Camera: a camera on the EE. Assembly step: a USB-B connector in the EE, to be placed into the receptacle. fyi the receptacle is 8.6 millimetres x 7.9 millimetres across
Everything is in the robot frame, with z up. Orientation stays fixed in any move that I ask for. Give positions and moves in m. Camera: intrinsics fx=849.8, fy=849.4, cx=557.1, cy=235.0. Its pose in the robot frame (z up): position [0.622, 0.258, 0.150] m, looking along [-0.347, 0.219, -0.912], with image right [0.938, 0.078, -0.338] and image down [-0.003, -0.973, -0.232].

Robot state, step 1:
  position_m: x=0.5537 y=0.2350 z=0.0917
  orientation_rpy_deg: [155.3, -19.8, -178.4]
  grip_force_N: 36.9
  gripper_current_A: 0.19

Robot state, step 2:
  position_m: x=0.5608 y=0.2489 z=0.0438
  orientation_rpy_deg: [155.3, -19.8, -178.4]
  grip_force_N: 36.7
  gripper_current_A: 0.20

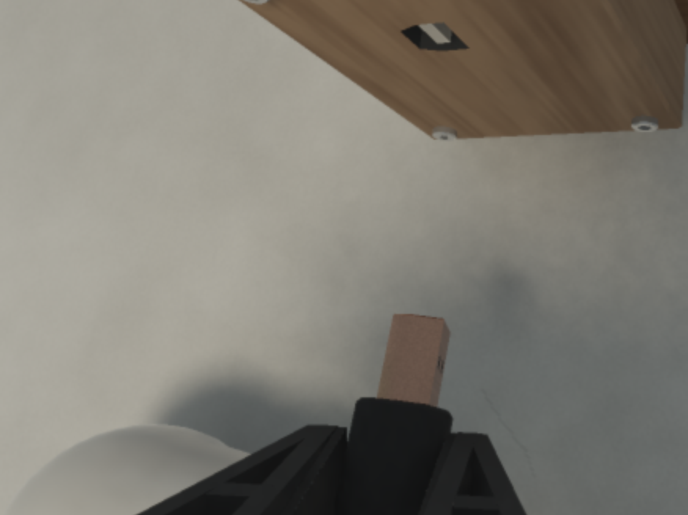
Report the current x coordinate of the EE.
0.5608
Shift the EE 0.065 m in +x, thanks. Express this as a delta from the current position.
x=0.0650 y=0.0000 z=0.0000
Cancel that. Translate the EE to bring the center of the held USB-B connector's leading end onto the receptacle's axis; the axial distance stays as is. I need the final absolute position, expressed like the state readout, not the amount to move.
x=0.5599 y=0.2489 z=0.0484
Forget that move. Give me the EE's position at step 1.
x=0.5537 y=0.2350 z=0.0917
